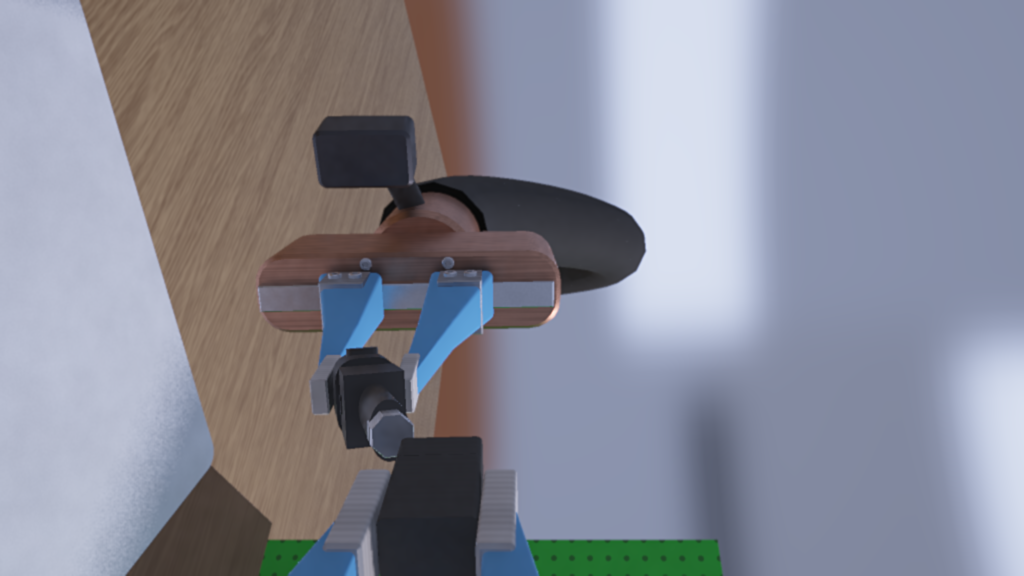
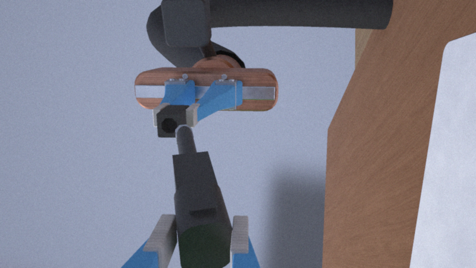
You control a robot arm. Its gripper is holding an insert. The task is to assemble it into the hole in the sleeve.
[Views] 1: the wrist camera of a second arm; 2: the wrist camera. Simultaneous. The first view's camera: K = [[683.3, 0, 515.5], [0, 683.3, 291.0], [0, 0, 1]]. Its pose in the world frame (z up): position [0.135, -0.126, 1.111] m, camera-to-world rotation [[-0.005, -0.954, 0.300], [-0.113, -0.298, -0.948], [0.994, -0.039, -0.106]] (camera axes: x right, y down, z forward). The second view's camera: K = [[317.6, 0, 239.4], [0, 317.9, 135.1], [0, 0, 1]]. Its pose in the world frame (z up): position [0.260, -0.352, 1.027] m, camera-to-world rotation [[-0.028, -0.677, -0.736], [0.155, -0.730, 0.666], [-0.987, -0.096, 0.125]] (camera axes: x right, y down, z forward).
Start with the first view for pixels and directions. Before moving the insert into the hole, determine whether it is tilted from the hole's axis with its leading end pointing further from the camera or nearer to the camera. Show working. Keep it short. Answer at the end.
Leading end at (392, 435)
50 mm back along its center line: (369, 399)
If it were straight, that would be at (421, 349)
The difference has a component of 55.5 px further from the camera
At about 3.68 px/mm, that's 55.5 / 3.68 = 15.1 mm
Its tail end leans asin(15.1 / 50) = 18° that way, so its leading end points nearer to the camera
So: nearer
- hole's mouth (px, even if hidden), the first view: (443, 472)
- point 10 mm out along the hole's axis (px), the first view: (447, 445)
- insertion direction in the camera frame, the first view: [0.03, 0.24, -0.97]
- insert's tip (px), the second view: (183, 131)
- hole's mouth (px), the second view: (169, 125)
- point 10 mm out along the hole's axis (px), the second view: (164, 130)
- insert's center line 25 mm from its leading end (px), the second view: (189, 159)
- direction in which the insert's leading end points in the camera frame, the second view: [-0.24, -0.49, 0.83]
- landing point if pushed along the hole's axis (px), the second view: (188, 124)
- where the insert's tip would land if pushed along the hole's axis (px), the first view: (381, 470)
